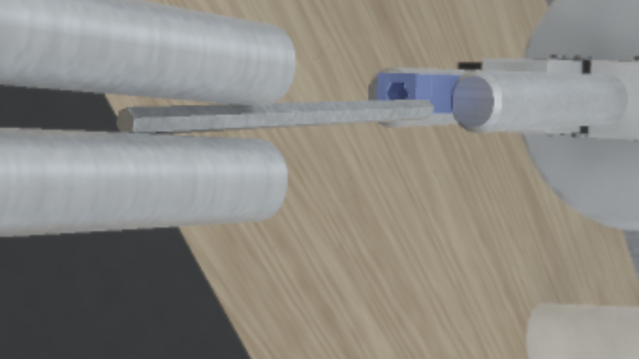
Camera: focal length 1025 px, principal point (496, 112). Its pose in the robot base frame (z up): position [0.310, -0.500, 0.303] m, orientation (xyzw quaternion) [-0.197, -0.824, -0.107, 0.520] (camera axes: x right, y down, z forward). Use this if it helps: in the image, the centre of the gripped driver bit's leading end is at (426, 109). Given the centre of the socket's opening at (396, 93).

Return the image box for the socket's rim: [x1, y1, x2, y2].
[386, 82, 406, 104]
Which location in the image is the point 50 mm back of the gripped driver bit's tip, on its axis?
(244, 116)
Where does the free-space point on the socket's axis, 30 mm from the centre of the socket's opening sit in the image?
(306, 94)
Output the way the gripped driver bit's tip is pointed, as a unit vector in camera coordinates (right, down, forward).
[0.48, -0.03, 0.87]
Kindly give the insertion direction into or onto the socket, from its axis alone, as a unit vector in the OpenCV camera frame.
[0.43, -0.02, 0.90]
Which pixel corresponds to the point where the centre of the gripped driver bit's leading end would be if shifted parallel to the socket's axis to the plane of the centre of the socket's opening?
(438, 109)
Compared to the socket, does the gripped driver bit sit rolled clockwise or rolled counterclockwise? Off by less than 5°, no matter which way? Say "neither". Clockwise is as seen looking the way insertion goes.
Counterclockwise
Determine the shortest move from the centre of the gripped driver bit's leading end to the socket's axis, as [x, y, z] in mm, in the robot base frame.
[-1.4, -3.1, -9.5]
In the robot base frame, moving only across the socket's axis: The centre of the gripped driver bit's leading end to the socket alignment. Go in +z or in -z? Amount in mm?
-z, 9.5 mm
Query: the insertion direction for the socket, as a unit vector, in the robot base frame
[-0.91, 0.42, -0.01]
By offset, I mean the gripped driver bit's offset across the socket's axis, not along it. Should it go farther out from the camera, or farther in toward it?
Farther out from the camera, 9.5 mm.
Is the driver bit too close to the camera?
Yes.
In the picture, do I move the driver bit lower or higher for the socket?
Move it higher in the picture.
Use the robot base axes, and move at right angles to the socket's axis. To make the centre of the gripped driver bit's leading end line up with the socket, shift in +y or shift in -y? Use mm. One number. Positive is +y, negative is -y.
-3.1
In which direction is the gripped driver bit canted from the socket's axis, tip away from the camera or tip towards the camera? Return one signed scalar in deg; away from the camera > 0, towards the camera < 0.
-3
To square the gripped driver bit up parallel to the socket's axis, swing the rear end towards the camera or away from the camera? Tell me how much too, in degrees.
Towards, 3°
